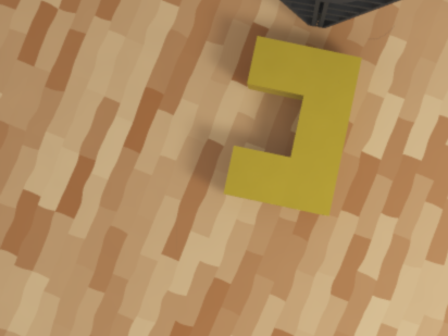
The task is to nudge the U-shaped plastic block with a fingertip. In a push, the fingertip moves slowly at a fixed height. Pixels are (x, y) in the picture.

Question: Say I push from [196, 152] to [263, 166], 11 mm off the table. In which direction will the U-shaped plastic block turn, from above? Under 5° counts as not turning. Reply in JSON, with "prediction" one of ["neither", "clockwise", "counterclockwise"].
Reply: {"prediction": "counterclockwise"}
